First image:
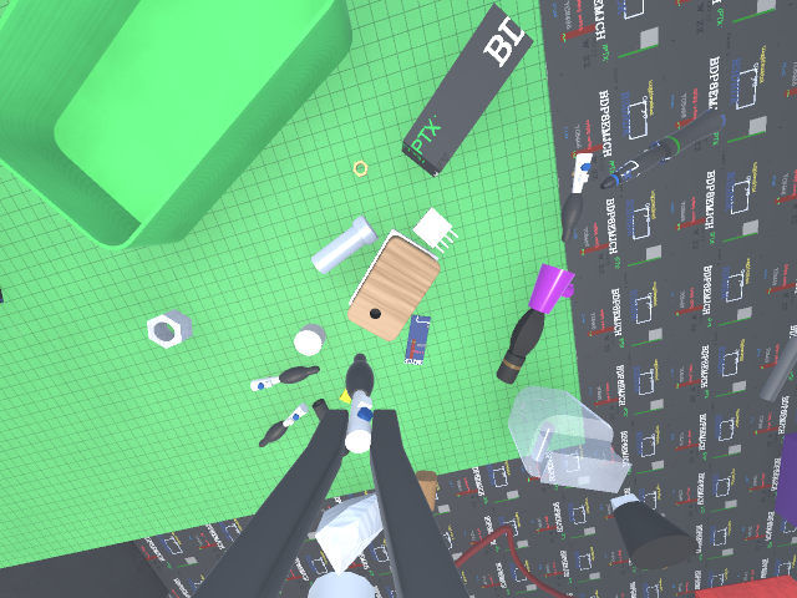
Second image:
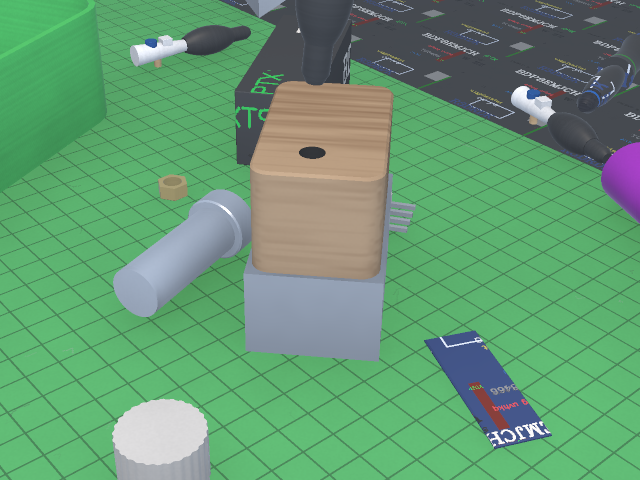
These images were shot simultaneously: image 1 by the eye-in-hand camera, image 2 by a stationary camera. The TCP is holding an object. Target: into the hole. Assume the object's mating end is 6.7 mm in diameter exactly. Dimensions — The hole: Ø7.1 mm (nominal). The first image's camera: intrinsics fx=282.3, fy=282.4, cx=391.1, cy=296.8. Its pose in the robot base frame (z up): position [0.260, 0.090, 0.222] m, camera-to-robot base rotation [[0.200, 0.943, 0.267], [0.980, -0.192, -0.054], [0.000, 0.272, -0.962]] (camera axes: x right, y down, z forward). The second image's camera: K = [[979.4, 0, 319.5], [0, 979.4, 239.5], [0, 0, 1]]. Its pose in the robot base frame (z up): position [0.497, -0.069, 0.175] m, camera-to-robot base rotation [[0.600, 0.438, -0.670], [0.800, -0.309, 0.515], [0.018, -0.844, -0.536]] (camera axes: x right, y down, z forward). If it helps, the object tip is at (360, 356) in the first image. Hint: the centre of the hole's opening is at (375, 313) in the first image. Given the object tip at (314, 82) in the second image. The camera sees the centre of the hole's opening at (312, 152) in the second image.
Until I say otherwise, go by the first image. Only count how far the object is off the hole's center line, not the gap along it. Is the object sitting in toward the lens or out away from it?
out
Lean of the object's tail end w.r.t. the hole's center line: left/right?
right
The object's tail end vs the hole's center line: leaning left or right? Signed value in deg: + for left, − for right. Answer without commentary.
-5.8
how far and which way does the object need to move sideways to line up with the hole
4 mm right
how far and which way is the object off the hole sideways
4 mm left
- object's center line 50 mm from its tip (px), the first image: (359, 421)
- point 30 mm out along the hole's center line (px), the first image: (372, 332)
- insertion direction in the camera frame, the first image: [0.00, -0.27, 0.96]
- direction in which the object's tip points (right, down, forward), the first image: [-0.10, -0.28, 0.95]
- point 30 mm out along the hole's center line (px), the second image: (314, 43)
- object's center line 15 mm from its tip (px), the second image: (321, 19)
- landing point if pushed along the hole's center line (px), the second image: (312, 183)
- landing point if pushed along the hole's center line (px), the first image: (364, 336)
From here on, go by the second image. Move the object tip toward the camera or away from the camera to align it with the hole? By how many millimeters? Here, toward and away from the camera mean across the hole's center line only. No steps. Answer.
away, 17 mm
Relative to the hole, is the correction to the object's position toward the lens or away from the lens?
Away from the lens
